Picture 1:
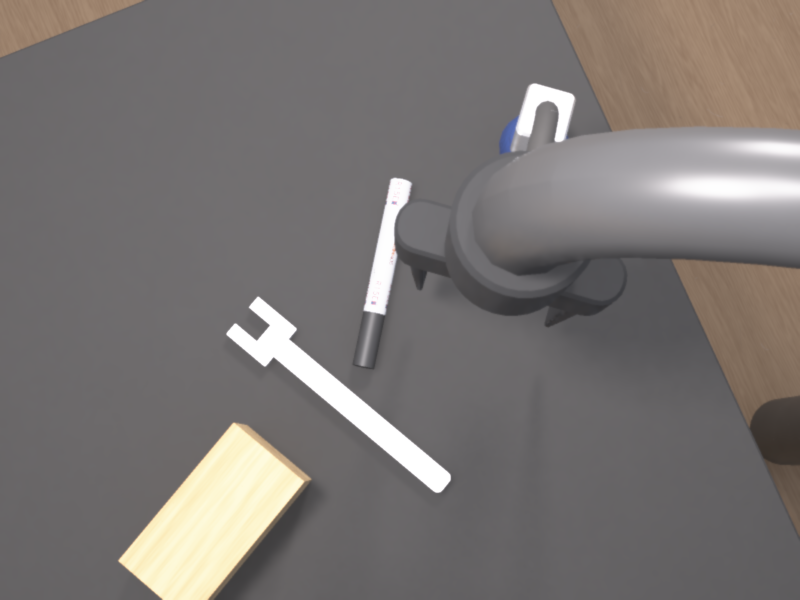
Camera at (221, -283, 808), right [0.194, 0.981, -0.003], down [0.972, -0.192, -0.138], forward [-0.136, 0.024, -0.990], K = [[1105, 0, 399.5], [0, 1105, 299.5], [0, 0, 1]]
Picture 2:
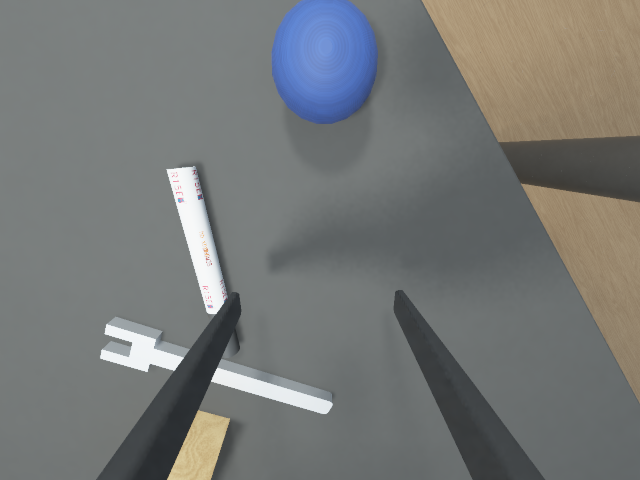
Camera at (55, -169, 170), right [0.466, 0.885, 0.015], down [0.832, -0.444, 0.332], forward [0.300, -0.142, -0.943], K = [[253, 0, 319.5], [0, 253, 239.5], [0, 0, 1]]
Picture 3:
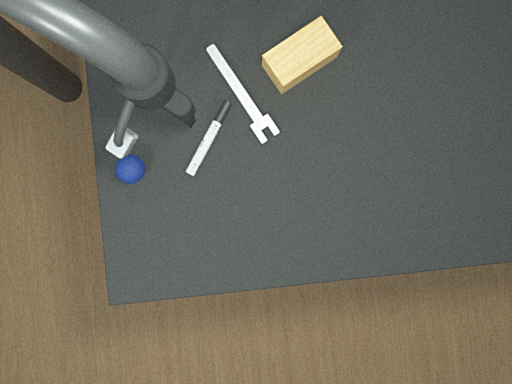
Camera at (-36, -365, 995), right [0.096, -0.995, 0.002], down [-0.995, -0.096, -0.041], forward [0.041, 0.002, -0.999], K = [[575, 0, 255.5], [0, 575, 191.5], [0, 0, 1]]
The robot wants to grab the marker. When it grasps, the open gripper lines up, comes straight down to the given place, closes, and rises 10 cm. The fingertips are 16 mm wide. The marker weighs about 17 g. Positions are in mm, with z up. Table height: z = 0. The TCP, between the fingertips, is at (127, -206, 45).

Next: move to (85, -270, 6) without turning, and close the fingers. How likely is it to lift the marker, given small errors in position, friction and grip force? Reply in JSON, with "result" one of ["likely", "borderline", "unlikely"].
{"result": "likely"}

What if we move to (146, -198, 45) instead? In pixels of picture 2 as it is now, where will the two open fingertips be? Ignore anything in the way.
(269, 321) and (418, 319)

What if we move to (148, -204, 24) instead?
(269, 307) and (400, 305)

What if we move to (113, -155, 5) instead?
(309, 222) and (439, 221)
